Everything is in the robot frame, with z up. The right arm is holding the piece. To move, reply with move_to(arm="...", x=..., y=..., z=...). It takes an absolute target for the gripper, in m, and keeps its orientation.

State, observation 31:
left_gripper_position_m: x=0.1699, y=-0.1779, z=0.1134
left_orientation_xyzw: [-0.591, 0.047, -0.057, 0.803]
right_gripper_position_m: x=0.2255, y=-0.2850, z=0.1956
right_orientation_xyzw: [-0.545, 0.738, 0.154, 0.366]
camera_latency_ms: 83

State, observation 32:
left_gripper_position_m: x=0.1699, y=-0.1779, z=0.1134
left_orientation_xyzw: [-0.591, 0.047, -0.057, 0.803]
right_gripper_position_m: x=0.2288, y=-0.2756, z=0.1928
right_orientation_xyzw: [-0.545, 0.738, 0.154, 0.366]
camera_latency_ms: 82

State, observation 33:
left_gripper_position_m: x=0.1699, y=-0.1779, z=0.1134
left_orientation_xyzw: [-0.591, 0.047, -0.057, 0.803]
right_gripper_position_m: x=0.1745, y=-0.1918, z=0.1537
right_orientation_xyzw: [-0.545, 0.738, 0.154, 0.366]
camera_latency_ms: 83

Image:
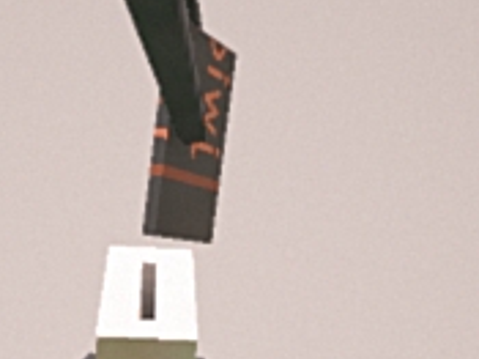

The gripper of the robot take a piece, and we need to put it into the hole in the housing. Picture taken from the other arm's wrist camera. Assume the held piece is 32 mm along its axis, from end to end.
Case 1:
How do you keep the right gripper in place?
move_to(arm="right", x=0.1745, y=-0.1918, z=0.1537)
